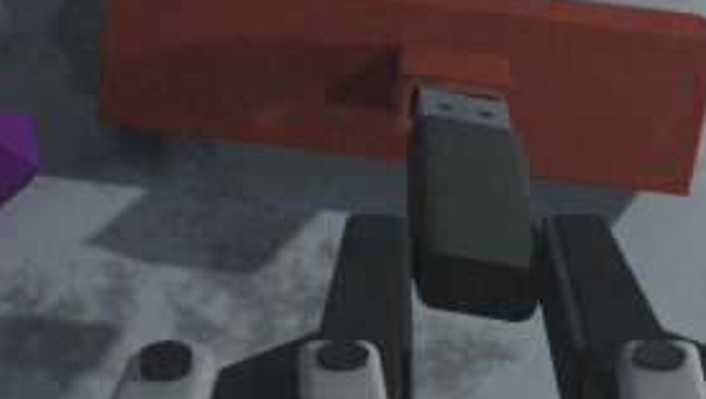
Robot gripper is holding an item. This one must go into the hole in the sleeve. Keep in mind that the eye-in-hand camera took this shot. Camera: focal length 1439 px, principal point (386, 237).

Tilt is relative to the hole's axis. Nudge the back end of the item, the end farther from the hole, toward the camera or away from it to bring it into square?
Toward the camera
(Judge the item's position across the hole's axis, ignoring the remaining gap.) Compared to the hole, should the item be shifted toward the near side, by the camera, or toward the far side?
Toward the far side, 3.5 mm.
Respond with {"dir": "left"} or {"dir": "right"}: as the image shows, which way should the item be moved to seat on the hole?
{"dir": "left"}
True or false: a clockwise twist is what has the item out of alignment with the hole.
True
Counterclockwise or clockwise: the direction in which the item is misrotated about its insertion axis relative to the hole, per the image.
clockwise
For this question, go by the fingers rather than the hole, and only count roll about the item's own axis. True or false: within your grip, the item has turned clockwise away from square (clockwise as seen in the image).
True
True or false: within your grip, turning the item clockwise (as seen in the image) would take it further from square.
True
